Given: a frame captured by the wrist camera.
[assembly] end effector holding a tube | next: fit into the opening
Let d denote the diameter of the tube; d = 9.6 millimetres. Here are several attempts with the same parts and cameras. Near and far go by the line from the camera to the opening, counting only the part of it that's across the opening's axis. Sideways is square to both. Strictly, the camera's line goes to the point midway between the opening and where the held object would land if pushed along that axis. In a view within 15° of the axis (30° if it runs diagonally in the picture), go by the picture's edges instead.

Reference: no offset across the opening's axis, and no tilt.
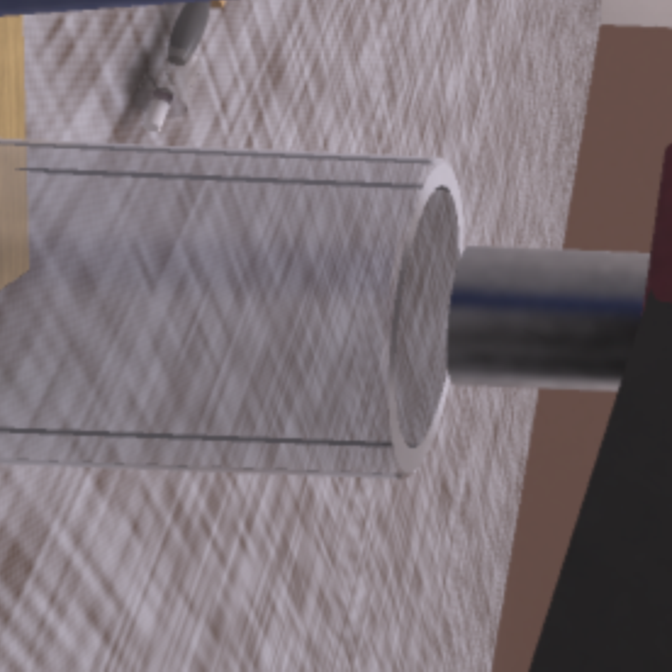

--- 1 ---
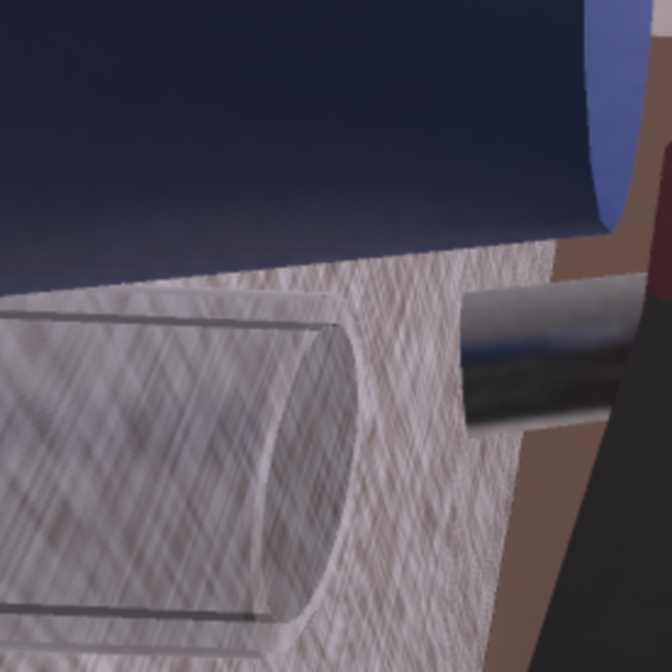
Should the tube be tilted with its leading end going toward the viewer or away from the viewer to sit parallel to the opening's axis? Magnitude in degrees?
Away, 5°
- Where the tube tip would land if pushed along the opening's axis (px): (339, 358)

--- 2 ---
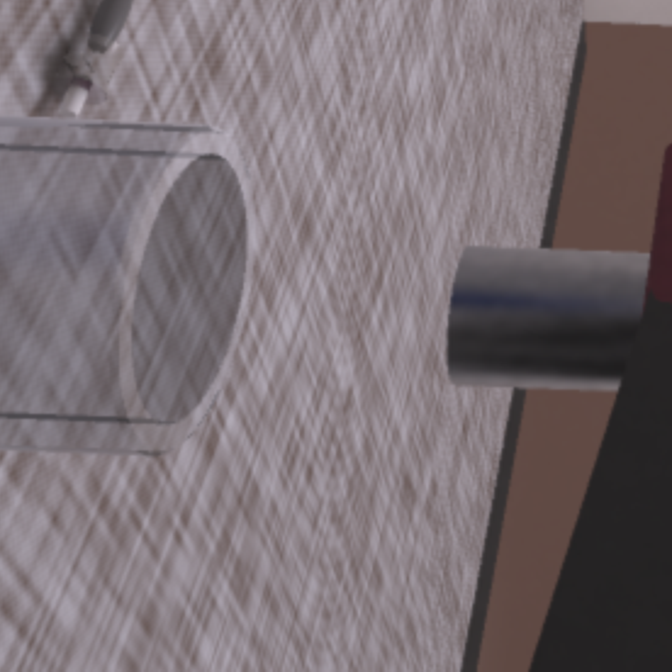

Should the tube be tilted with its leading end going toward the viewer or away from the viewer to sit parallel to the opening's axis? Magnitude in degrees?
0°
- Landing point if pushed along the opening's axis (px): (211, 303)

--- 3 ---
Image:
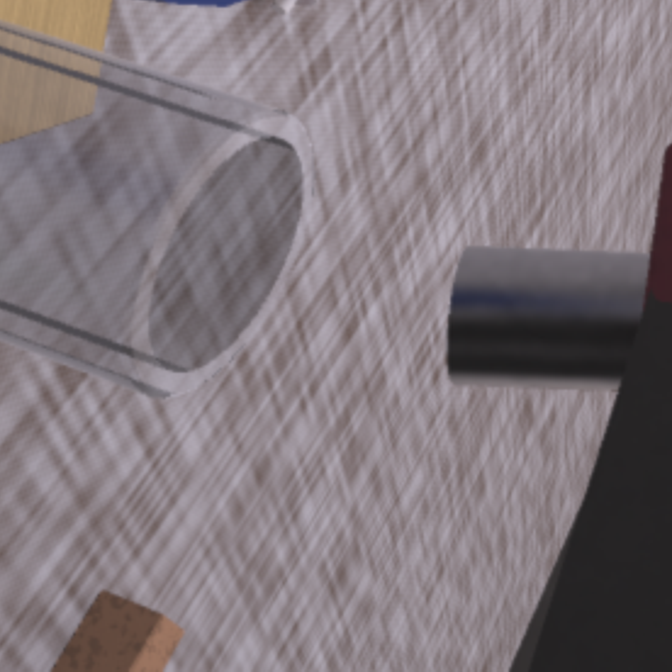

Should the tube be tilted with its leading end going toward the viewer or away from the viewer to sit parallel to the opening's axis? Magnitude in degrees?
Away, 6°
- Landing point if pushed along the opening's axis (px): (229, 233)

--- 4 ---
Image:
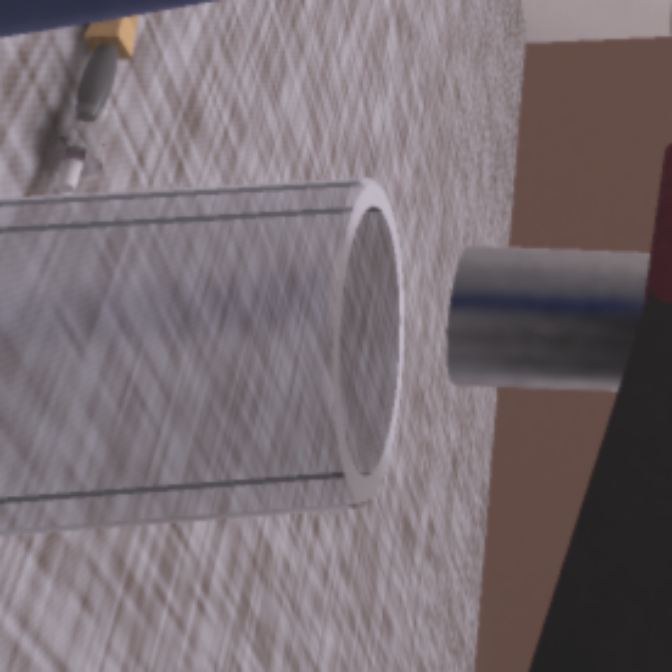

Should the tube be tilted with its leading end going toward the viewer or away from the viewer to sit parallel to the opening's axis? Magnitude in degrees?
Toward, 2°
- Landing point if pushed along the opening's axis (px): (377, 319)

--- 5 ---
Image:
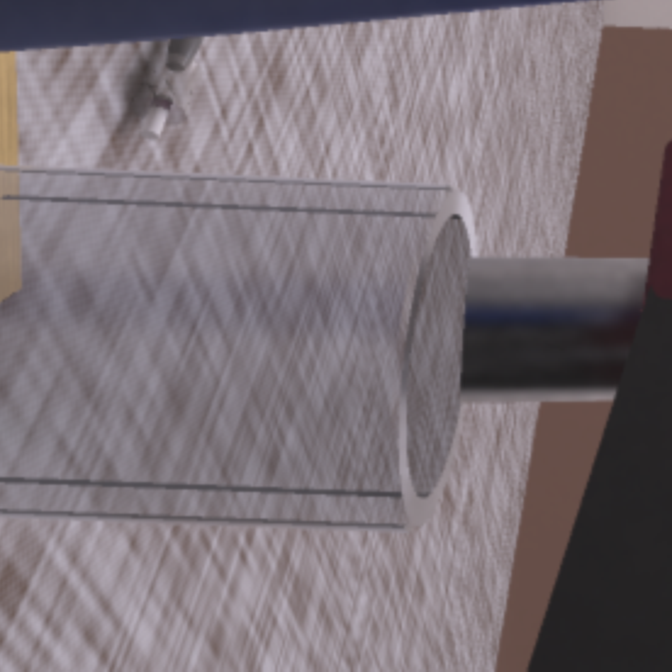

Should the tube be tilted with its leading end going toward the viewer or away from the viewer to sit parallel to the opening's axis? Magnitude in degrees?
Away, 10°
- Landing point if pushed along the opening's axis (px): (451, 328)

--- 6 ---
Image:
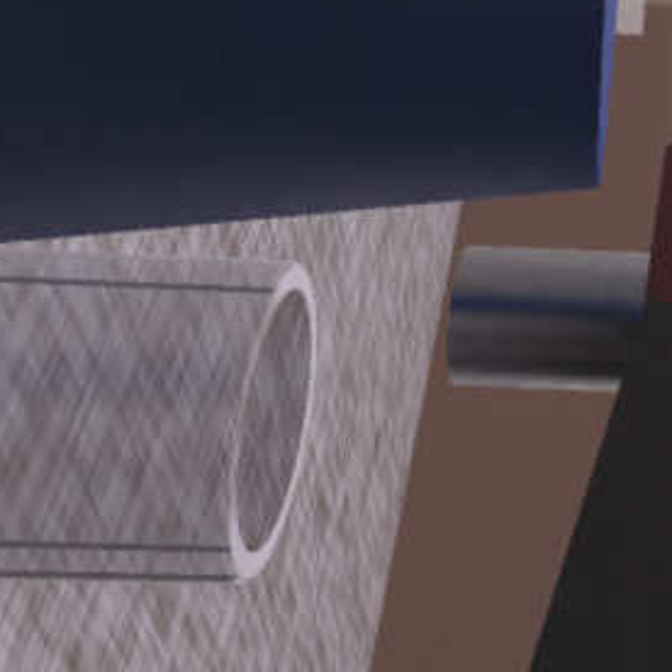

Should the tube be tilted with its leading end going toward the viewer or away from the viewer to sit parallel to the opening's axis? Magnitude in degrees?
Toward, 5°
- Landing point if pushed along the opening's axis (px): (273, 306)

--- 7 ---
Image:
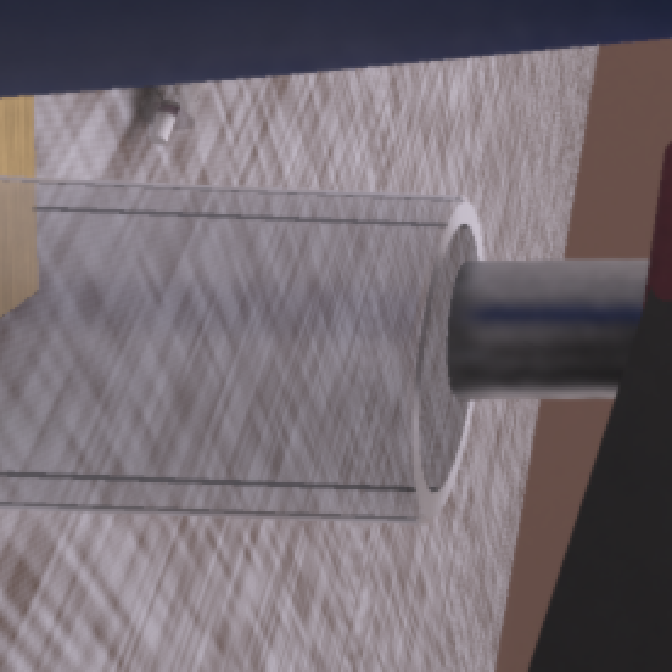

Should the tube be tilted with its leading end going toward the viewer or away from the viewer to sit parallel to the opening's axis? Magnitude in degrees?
Toward, 2°
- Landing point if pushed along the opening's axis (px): (458, 328)
